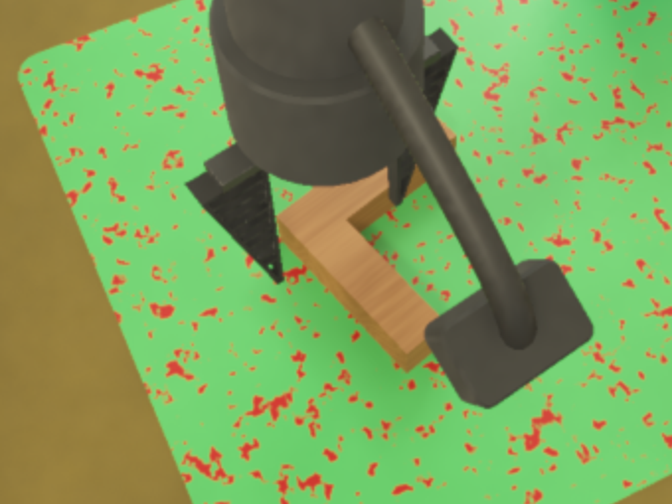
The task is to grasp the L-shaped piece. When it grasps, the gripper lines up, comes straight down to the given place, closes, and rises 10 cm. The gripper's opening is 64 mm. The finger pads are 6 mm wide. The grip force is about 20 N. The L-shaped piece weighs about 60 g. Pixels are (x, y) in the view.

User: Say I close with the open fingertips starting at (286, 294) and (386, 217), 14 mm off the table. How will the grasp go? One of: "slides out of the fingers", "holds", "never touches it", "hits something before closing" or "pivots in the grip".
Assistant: holds
